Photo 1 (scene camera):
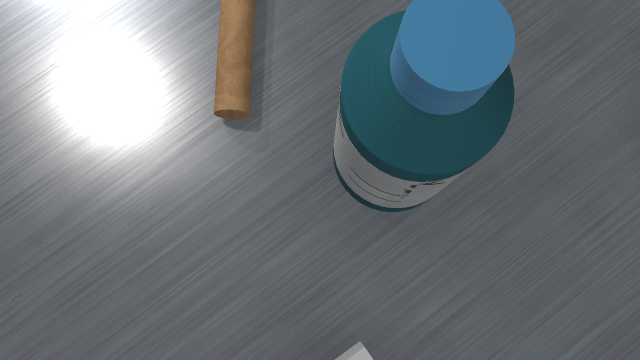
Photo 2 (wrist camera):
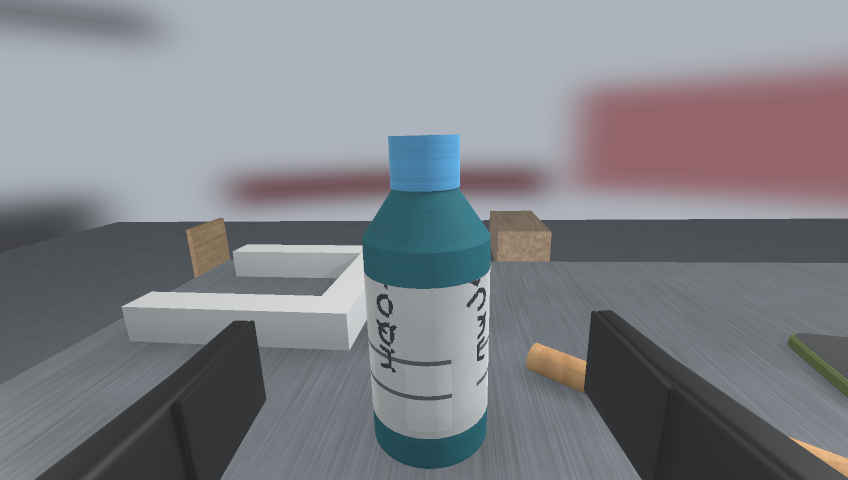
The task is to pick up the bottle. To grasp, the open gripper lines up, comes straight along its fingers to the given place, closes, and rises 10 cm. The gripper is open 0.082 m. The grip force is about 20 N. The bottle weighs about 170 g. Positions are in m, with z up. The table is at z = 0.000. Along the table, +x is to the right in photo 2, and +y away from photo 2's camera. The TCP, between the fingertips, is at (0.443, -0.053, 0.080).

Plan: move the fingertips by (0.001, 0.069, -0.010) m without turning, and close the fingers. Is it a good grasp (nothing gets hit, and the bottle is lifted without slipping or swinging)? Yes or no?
Yes
